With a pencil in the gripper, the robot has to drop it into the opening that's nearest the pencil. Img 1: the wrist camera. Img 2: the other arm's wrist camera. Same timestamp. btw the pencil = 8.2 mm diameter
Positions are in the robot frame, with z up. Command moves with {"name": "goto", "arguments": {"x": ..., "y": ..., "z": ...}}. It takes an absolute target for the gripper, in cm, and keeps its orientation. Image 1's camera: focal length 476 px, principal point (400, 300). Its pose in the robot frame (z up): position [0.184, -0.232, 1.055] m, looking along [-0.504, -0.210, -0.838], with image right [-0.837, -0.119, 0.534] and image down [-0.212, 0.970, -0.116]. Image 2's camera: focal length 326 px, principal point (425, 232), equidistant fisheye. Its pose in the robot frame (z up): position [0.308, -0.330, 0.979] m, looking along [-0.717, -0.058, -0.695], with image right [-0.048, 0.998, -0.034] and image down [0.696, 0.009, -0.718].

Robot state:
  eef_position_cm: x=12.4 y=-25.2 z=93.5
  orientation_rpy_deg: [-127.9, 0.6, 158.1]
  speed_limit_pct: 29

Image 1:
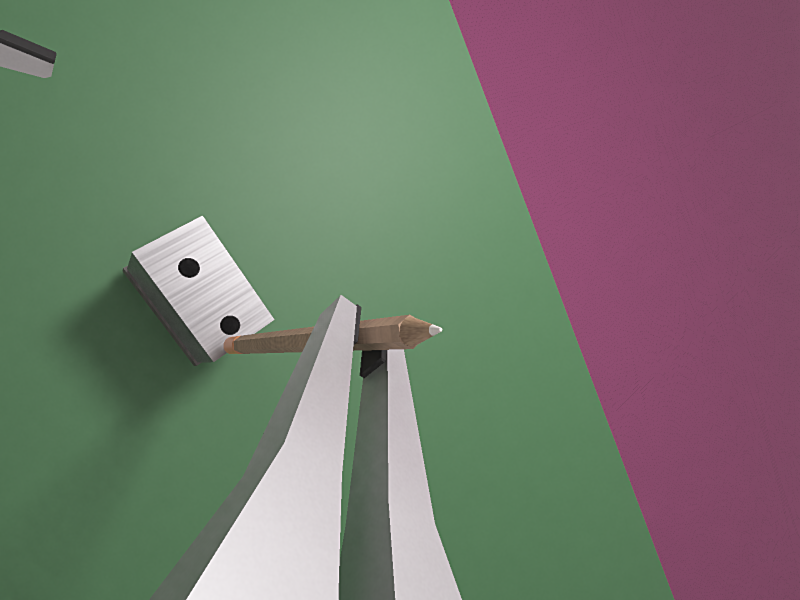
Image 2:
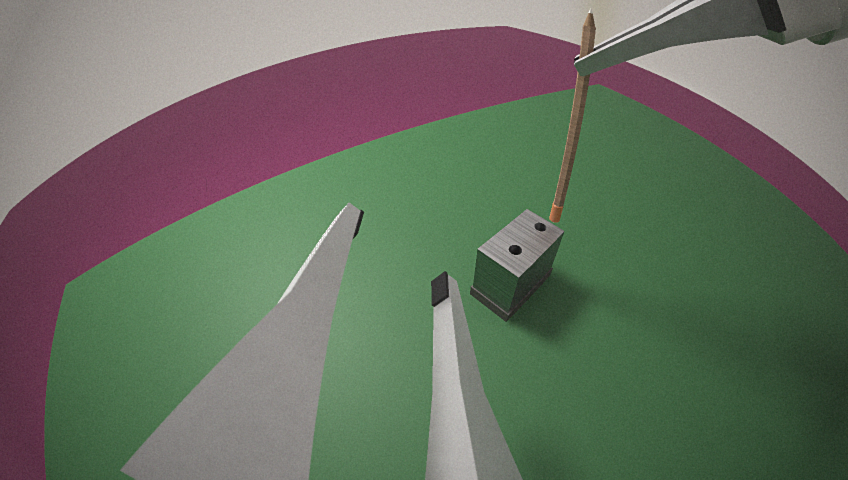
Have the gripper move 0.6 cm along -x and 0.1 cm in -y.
{"name": "goto", "arguments": {"x": 11.8, "y": -25.3, "z": 93.5}}
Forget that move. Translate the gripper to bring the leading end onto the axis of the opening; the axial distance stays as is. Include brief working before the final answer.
Now at x=12.4 y=-25.2 z=93.5
Move by x=0.1 y=-1.0 z=0.0
x: 12.4 + 0.1 = 12.5
y: -25.2 - 1.0 = -26.2
z: 93.5 + 0.0 = 93.5
Answer: {"name": "goto", "arguments": {"x": 12.5, "y": -26.2, "z": 93.5}}
